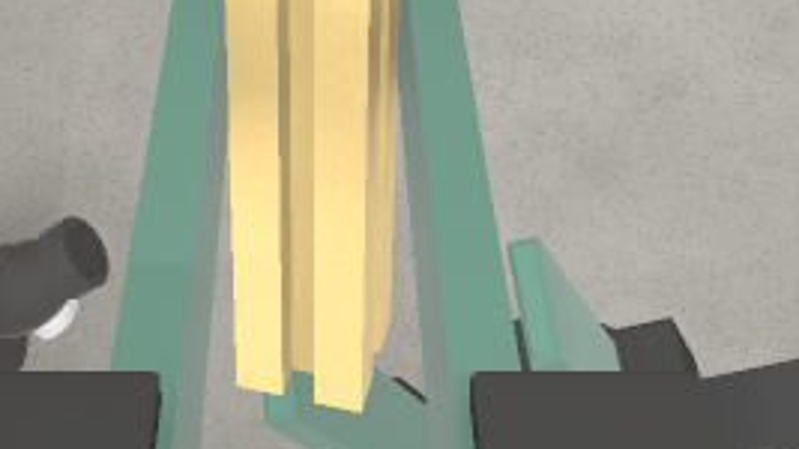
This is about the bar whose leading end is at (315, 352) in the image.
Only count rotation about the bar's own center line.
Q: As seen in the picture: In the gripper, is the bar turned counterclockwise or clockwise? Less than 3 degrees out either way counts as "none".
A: Clockwise
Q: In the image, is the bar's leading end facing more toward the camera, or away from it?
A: Away
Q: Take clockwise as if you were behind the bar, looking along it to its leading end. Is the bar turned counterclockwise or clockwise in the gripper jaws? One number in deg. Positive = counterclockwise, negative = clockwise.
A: -16
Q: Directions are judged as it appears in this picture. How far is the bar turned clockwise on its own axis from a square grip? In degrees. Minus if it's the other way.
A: 16
